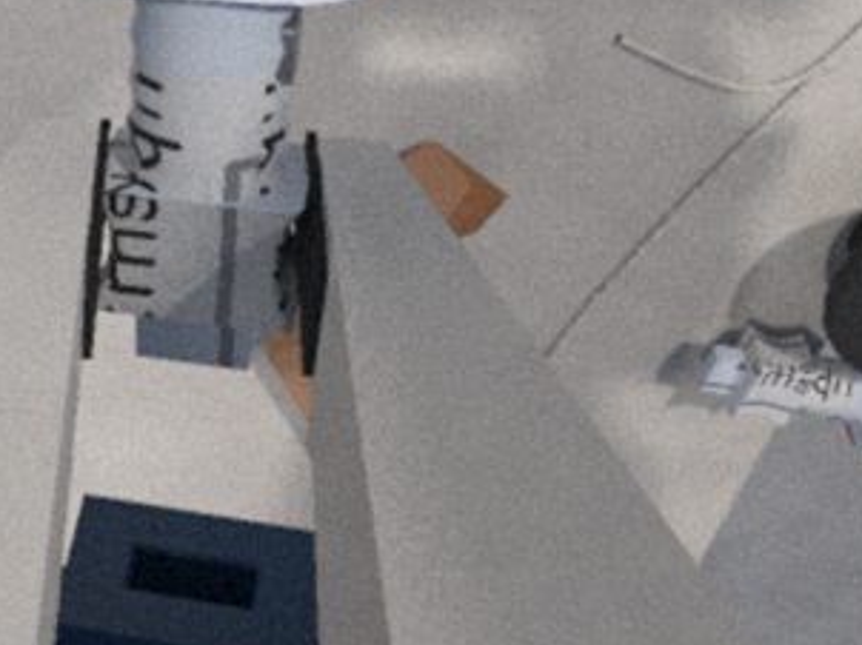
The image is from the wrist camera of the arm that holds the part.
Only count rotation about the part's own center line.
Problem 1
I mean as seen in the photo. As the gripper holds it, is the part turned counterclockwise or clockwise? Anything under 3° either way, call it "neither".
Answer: clockwise
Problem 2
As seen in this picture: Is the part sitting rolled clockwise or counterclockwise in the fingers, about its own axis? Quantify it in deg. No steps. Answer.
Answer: clockwise, 9°
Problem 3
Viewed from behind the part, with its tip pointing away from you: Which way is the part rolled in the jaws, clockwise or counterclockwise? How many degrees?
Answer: clockwise, 9°
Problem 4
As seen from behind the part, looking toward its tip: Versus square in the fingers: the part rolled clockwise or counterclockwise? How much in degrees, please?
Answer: clockwise, 9°
